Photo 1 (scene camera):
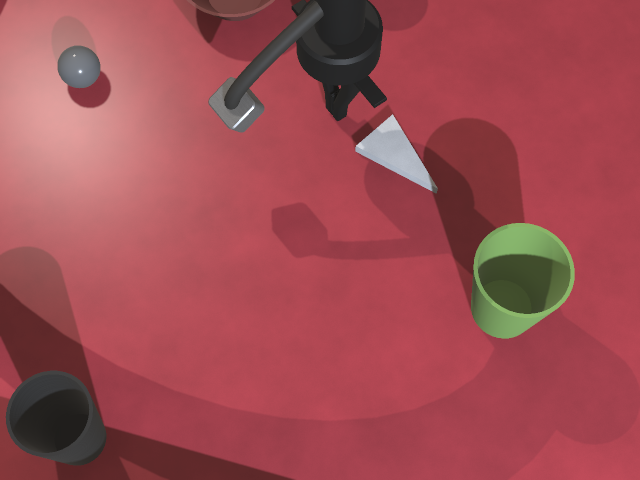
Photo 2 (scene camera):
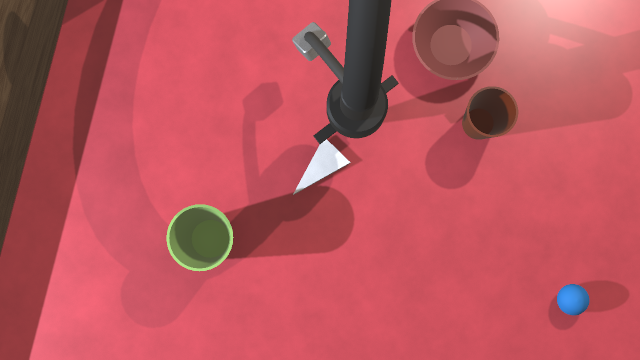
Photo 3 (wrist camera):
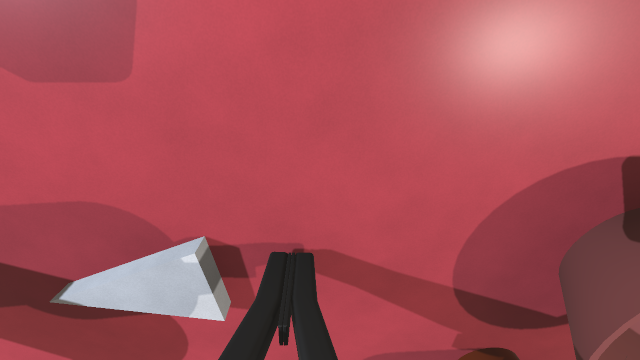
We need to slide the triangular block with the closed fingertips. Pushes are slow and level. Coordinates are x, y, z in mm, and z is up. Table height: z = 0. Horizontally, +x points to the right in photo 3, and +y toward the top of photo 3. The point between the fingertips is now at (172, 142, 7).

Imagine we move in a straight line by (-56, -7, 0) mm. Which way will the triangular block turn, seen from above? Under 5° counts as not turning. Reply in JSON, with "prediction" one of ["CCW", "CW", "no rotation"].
{"prediction": "CCW"}

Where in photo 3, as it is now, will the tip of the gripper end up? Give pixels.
(184, 271)

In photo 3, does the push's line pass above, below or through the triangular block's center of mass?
Above it

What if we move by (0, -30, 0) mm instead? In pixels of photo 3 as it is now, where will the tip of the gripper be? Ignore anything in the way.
(294, 299)
